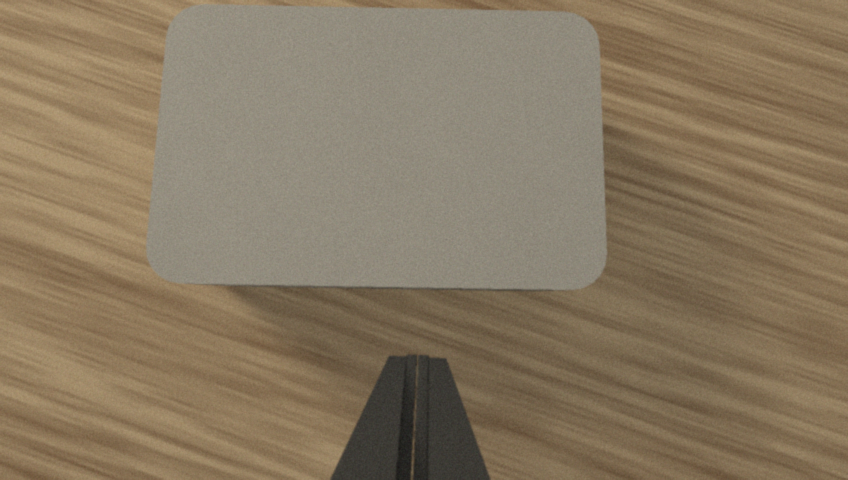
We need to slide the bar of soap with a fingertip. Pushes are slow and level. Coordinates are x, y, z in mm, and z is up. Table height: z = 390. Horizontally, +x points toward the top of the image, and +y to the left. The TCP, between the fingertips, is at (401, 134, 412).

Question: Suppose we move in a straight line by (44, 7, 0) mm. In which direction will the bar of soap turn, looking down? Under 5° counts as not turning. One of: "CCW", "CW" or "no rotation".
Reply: no rotation

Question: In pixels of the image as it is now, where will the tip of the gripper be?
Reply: (383, 165)
